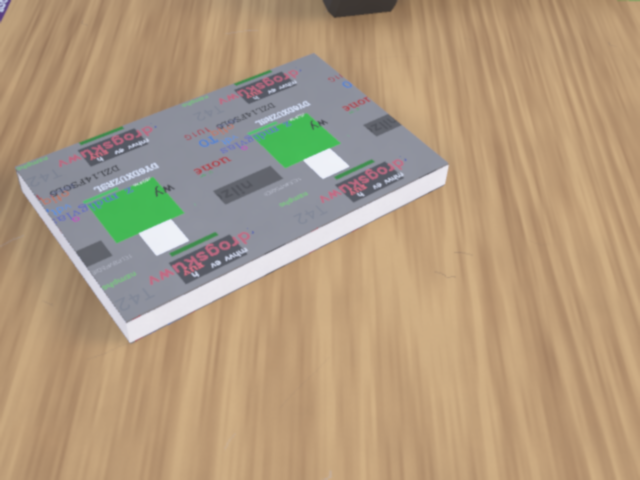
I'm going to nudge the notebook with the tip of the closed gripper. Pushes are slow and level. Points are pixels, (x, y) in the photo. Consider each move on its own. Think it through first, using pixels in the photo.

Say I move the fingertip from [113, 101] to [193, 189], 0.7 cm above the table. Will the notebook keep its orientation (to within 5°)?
Center of mass: [236, 176]
Looking along the push, its line passes 1.9 cm right of the center of mass.
Pushing on the right turns it counterclockwise.
Answer: No.

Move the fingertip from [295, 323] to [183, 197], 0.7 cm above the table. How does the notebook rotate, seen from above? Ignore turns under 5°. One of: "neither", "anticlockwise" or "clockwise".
Center of mass: [236, 176]
Looking along the push, its line passes 2.4 cm left of the center of mass.
Pushing on the left turns it clockwise.
Answer: clockwise

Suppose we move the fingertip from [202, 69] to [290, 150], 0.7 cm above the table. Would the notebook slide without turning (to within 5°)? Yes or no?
Center of mass: [236, 176]
Looking along the push, its line passes 2.7 cm left of the center of mass.
Pushing on the left turns it clockwise.
Answer: No
